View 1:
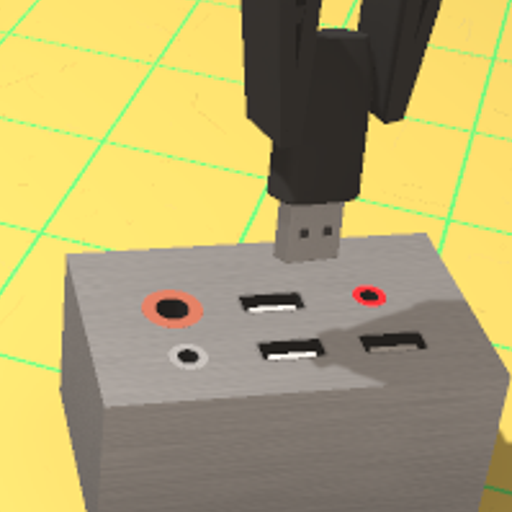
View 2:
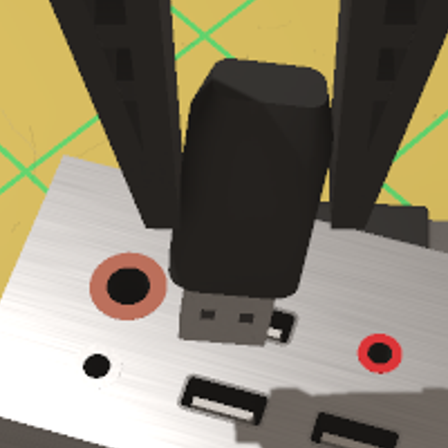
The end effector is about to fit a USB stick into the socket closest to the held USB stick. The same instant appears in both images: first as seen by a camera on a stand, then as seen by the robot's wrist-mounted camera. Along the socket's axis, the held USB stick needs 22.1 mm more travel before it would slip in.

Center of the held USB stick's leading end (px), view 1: (305, 257)
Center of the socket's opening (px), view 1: (291, 349)
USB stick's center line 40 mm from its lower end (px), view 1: (330, 48)
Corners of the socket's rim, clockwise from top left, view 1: (256, 343), (319, 338), (327, 355), (263, 360)
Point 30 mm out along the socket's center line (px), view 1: (310, 222)
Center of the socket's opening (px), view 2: (224, 401)
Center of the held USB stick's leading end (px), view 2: (221, 332)
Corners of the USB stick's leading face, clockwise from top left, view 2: (178, 316), (263, 324), (264, 348), (178, 340)
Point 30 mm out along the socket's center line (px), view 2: (219, 304)
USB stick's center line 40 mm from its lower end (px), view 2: (266, 101)
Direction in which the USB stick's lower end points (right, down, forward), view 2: [-0.15, 0.60, 0.79]
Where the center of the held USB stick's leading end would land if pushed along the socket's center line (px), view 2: (224, 401)
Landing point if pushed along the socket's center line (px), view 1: (292, 349)
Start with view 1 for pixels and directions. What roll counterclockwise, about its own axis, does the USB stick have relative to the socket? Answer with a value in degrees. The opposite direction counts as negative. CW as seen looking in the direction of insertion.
16.9
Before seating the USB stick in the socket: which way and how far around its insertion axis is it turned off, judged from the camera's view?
counterclockwise 16.9°
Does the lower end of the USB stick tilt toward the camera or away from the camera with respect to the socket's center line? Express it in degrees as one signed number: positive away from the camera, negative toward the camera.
-16.3
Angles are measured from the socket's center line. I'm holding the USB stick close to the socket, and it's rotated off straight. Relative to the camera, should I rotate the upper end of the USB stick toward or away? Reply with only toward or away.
toward
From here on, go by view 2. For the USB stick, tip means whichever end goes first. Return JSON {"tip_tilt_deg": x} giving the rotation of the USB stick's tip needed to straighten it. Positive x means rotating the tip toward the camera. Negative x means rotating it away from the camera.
{"tip_tilt_deg": -13.5}
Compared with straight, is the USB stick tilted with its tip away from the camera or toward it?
It's tilted with its tip toward the camera.
